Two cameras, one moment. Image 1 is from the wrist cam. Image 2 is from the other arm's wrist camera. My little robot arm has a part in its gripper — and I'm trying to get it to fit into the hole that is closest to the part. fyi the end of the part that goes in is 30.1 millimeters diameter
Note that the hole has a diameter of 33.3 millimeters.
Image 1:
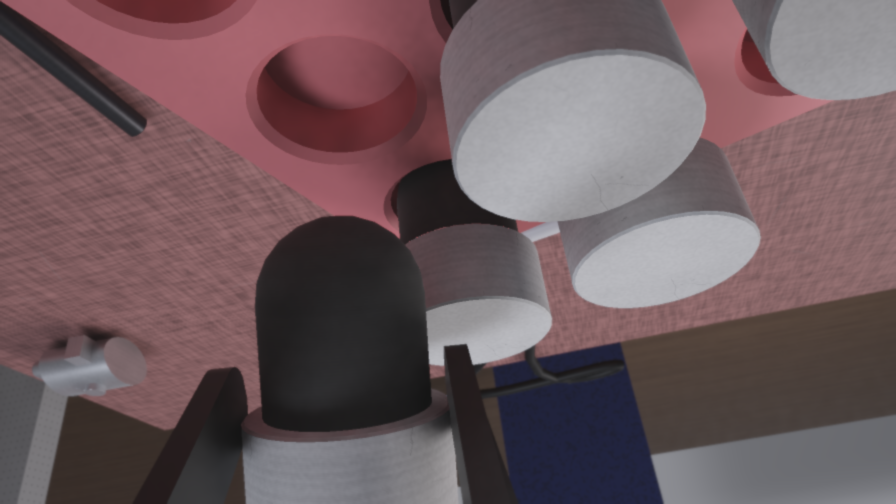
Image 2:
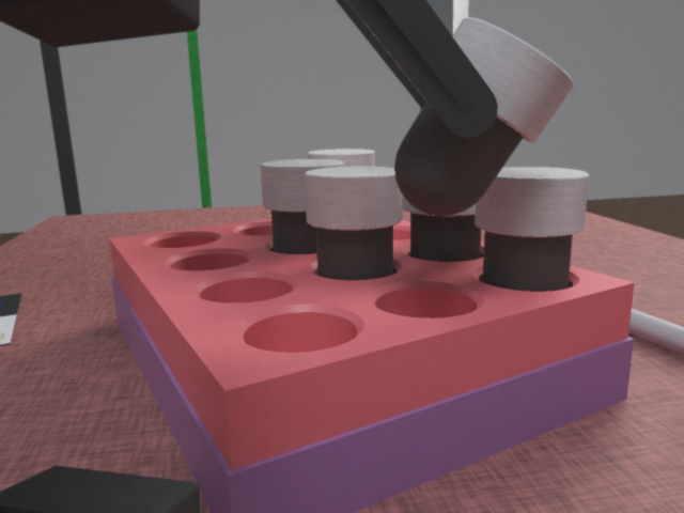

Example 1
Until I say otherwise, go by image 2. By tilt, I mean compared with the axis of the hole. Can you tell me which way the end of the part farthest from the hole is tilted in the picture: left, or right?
Right
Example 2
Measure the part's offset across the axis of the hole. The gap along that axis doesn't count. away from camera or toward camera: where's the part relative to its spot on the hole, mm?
toward camera, 0.7 mm
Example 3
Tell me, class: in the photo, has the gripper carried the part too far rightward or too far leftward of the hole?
It has carried it too far leftward.
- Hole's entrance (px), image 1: (338, 107)
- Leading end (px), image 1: (336, 216)
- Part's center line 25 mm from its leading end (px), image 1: (345, 354)
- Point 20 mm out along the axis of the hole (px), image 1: (340, 182)
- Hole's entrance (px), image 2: (425, 297)
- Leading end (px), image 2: (417, 207)
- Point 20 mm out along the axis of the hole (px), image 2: (426, 238)
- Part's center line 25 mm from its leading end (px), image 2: (462, 138)
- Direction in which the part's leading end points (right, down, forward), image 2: [-0.51, 0.82, 0.28]
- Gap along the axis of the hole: 30.2 mm
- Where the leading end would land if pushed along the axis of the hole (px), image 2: (416, 298)
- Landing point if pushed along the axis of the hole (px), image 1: (334, 96)
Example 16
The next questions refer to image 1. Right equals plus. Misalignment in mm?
-0.9 mm
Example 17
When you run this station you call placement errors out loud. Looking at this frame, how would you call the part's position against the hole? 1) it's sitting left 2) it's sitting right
1
